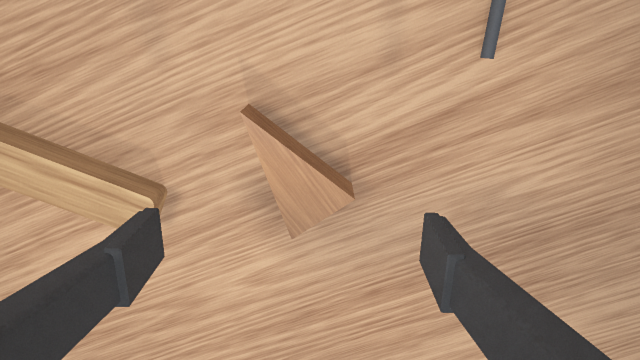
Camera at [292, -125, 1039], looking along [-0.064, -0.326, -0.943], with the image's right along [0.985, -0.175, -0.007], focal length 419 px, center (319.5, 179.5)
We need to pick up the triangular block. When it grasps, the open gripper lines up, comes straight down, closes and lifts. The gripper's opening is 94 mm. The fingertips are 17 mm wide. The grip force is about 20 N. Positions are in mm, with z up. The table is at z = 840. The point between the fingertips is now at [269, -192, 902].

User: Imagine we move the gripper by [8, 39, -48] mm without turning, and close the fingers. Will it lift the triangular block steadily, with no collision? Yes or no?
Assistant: Yes
